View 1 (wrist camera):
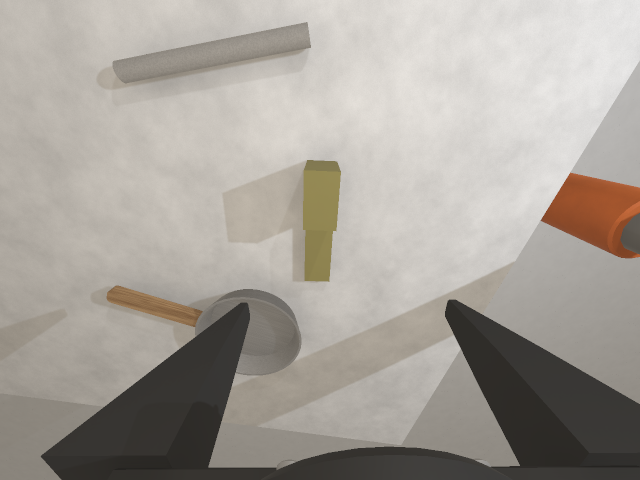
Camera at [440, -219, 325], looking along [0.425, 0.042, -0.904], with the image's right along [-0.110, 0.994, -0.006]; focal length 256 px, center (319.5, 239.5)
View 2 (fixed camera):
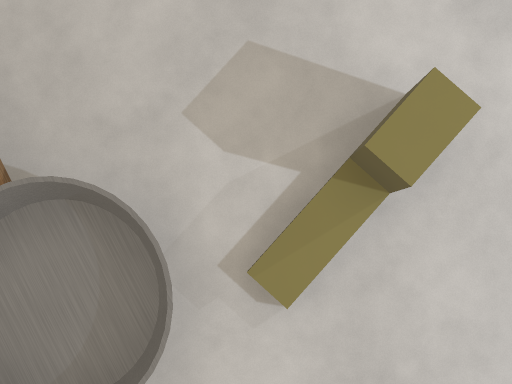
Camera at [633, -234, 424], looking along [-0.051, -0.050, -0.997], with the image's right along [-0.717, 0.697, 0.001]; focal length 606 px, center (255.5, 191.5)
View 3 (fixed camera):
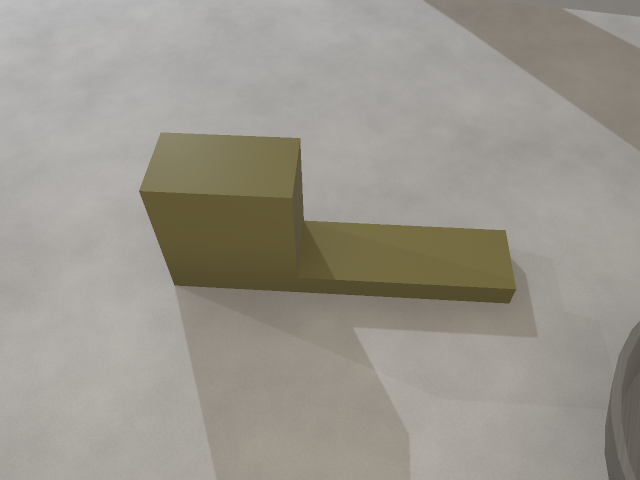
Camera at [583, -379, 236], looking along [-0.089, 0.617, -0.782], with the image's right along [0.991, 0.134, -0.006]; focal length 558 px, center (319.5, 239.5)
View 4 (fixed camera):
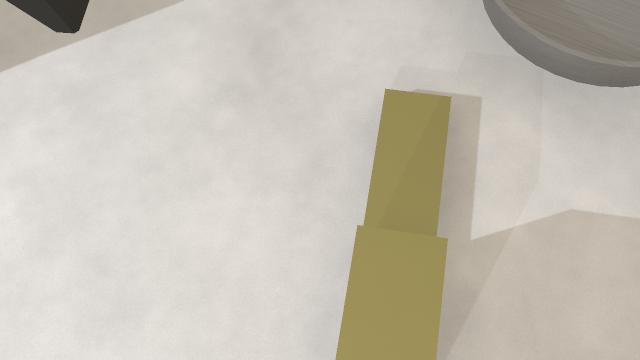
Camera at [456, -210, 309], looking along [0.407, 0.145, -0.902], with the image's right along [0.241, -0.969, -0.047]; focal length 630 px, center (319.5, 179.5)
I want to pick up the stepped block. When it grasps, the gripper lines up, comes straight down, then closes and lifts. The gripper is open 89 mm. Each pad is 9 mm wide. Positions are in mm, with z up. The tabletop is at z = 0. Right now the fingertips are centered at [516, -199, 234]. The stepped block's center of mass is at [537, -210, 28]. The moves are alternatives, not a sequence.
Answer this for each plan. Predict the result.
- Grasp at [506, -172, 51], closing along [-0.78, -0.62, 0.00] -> A finger catches its edge, and pushes it aside.
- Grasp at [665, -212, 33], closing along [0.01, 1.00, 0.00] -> The fingers miss it, and close on air.
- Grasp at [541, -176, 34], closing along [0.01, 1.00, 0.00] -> A finger hits the stepped block on the way in.
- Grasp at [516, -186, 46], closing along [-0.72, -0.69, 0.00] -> A finger hits the stepped block on the way in.
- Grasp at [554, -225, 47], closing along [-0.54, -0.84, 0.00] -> It slips out as the fingers close.
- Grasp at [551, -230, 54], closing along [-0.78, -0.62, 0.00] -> It slips out as the fingers close.
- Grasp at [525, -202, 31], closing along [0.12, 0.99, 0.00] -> It's held firmly, and lifts cleanly.
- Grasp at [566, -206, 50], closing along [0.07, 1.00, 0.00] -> The fingers miss it, and close on air.
